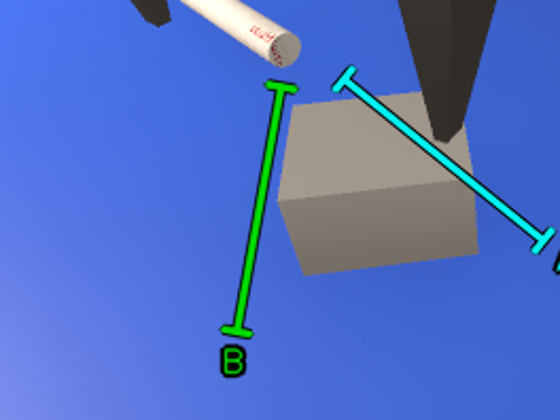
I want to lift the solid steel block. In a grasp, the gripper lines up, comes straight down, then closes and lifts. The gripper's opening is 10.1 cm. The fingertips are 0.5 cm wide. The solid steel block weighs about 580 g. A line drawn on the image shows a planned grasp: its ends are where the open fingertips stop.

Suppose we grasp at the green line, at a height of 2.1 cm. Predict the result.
The fingers miss it, and close on air.
